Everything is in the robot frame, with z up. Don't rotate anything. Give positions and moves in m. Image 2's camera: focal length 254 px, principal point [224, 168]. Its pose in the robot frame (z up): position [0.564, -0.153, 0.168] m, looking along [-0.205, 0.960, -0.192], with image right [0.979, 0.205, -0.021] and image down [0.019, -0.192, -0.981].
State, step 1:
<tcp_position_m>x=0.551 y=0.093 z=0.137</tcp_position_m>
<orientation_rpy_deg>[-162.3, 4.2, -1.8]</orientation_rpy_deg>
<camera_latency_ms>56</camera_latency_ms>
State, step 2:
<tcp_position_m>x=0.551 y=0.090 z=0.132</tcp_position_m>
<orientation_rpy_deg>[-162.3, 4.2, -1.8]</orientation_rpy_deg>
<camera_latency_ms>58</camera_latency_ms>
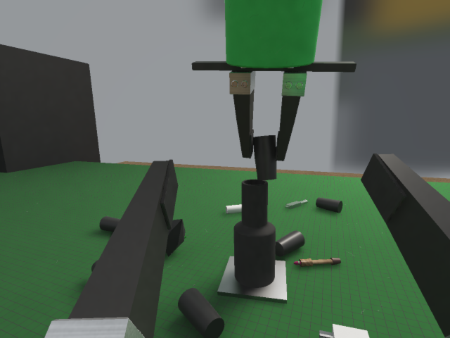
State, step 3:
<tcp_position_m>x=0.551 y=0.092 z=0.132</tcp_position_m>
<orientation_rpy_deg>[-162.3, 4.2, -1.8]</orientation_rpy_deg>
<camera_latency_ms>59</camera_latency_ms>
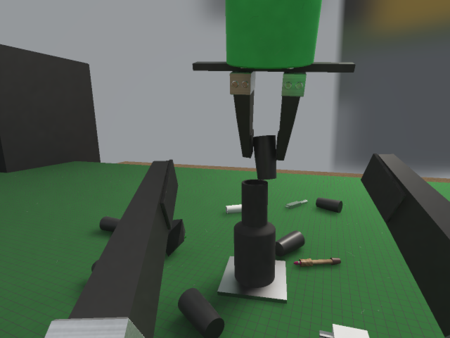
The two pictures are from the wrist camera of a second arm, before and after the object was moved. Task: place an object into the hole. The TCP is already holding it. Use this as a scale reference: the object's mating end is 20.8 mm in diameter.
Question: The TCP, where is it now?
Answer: x=0.551 y=0.092 z=0.132
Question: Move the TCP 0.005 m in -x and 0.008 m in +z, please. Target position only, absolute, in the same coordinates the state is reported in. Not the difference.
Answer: x=0.546 y=0.092 z=0.140
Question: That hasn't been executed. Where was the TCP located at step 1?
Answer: x=0.551 y=0.093 z=0.137
